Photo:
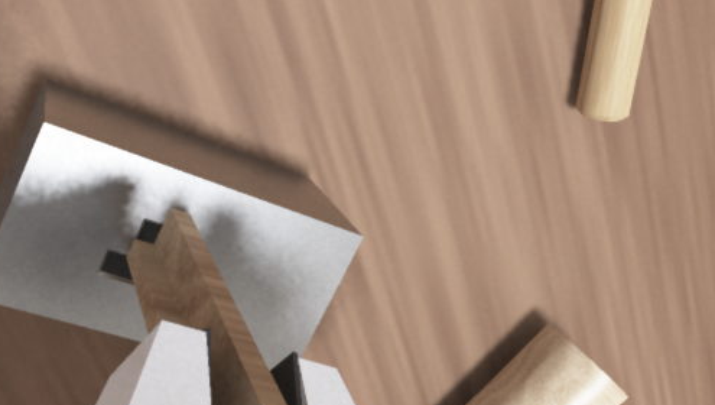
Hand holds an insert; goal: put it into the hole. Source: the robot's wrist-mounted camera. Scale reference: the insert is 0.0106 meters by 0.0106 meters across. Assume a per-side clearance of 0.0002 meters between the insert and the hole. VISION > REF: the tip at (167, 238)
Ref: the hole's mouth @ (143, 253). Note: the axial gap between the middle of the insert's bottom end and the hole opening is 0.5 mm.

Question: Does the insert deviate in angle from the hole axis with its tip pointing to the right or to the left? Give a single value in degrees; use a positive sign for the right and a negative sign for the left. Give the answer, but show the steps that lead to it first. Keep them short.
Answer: Tip at (167, 238)
30 mm back along its center line: (214, 353)
If it were straight, that would be at (205, 347)
The difference has a component of 8.1 px to the right
At about 7.9 px/mm, that's 8.1 / 7.9 = 1.0 mm
Its back end leans asin(1.0 / 30) = 2° that way, so its tip points to the left
Final answer: -2

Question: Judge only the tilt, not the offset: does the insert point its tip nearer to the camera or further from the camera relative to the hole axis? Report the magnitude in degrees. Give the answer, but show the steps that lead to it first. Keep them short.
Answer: Tip at (167, 238)
30 mm back along its center line: (214, 353)
If it were straight, that would be at (205, 347)
The difference has a component of 8.9 px further from the camera
At about 6.56 px/mm, that's 8.9 / 6.56 = 1.4 mm
Its back end leans asin(1.4 / 30) = 3° that way, so its tip points nearer to the camera
Final answer: 3 degrees nearer
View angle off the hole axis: 29 degrees
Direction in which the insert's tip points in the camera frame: [-0.27, -0.29, 0.92]
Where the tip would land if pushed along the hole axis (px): (167, 236)
